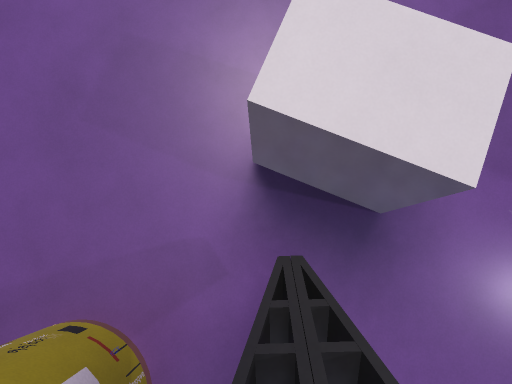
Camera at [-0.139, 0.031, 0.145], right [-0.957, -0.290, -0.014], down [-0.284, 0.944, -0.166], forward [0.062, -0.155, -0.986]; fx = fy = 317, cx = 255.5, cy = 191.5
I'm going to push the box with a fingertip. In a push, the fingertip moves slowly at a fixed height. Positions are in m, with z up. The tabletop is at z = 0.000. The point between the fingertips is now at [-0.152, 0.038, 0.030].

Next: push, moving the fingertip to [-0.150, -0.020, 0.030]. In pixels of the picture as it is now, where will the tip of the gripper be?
[328, 124]

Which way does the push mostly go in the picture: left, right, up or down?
up

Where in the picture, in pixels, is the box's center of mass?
[351, 119]

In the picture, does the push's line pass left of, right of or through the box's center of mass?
Left of it

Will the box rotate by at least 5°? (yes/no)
yes

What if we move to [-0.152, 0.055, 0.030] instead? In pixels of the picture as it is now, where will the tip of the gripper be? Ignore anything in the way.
[276, 323]

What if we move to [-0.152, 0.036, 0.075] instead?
[311, 286]

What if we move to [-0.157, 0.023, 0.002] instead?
[304, 240]
